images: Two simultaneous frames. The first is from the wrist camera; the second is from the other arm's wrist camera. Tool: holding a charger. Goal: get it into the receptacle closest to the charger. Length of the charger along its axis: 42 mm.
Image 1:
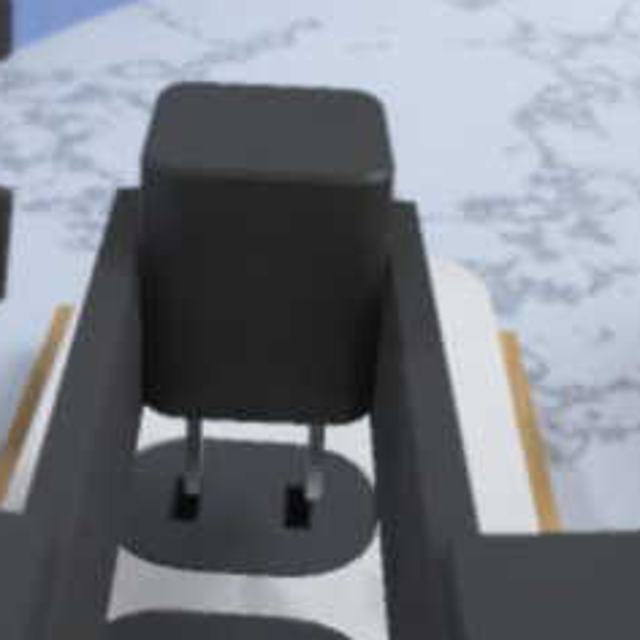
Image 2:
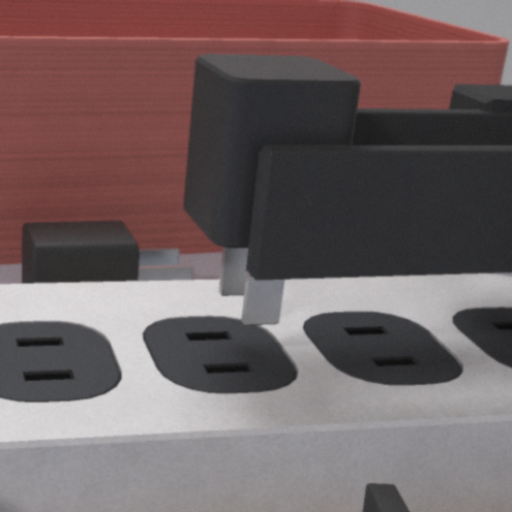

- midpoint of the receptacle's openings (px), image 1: (242,502)
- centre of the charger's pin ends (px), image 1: (253,480)
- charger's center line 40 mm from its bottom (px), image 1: (268,142)
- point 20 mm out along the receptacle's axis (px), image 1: (247,358)
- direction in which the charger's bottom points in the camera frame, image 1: [-0.05, 0.95, 0.29]
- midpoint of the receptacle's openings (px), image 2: (218,351)
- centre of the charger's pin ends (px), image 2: (247,309)
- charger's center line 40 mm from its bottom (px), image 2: (274,78)
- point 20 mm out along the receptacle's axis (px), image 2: (229,244)
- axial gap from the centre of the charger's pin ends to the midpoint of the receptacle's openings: 7 mm
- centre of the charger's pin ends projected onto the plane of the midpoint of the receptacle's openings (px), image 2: (243,347)
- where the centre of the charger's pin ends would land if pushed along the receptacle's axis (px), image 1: (251,531)
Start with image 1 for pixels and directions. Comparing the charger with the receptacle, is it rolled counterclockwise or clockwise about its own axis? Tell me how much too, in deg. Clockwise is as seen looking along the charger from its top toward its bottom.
counterclockwise, 2 degrees
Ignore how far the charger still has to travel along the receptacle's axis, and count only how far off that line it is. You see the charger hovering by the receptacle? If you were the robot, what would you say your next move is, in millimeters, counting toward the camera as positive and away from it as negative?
-5 mm
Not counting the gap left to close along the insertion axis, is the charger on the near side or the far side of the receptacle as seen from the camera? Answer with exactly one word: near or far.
near
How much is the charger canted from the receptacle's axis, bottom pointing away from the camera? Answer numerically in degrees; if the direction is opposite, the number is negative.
0
